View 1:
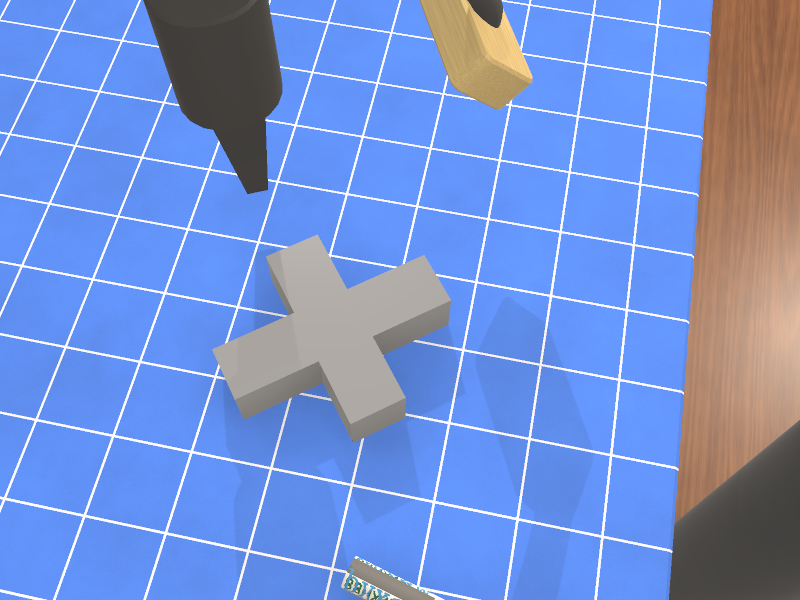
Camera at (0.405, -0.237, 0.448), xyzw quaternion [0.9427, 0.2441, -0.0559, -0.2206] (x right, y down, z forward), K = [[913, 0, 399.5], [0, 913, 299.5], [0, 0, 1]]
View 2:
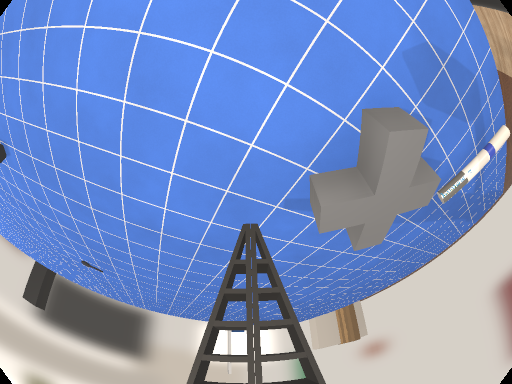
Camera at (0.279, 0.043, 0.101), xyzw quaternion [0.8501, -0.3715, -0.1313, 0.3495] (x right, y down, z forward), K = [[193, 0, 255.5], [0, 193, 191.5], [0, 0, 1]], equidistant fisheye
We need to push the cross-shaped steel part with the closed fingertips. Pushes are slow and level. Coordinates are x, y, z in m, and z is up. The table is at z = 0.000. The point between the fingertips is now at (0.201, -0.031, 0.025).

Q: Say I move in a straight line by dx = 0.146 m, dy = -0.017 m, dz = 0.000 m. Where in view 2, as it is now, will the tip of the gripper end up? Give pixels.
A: (443, 113)

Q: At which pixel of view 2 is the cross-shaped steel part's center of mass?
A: (378, 191)

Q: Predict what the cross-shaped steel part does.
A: It slides, and turns clockwise by about 40° (seen from above).

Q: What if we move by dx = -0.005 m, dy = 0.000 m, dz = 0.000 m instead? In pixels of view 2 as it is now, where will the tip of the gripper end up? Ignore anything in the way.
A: (245, 232)

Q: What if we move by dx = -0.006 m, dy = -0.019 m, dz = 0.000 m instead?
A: (263, 241)

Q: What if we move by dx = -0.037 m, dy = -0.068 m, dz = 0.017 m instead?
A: (277, 285)

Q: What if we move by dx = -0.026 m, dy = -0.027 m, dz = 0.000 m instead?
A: (252, 254)

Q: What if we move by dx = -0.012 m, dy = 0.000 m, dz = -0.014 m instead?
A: (239, 220)

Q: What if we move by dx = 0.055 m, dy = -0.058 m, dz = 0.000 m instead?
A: (356, 222)

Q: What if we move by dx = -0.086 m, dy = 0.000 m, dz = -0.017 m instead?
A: (193, 250)
